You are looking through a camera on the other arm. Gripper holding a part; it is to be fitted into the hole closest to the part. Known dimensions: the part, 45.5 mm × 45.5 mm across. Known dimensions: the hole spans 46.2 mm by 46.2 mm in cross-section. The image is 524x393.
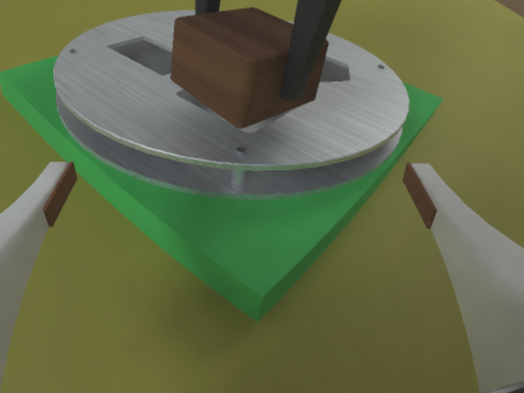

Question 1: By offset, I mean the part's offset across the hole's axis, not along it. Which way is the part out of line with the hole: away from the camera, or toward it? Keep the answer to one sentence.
It is out of line toward the camera.
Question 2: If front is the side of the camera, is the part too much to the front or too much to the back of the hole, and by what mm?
Too much to the front, 18.3 mm.
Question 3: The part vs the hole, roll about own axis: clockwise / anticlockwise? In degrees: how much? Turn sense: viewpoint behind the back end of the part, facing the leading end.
Clockwise, 7 deg
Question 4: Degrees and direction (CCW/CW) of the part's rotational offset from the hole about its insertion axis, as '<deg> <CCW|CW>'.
7 CW
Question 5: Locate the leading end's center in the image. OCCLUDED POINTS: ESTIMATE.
[242, 89]
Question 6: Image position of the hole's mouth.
[242, 97]
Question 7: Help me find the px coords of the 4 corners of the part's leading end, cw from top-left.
[170, 79], [245, 60], [314, 100], [239, 129]
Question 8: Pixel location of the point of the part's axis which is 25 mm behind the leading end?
[251, 33]
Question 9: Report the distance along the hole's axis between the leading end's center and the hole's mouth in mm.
12.7 mm
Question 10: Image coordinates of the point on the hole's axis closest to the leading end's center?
[245, 72]
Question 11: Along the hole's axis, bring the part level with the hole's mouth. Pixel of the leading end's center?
[239, 116]
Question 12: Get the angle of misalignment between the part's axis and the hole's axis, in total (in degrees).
2 deg
